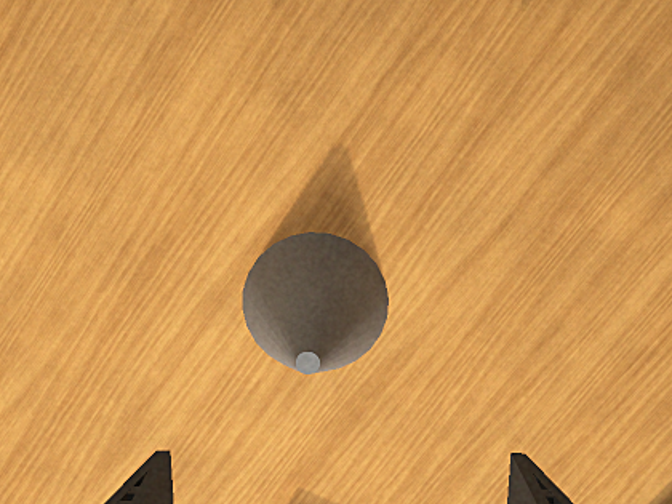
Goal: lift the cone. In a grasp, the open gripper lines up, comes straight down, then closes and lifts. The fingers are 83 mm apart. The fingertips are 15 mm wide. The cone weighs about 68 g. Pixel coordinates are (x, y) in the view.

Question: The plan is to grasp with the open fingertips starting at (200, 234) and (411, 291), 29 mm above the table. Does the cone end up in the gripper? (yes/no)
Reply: no
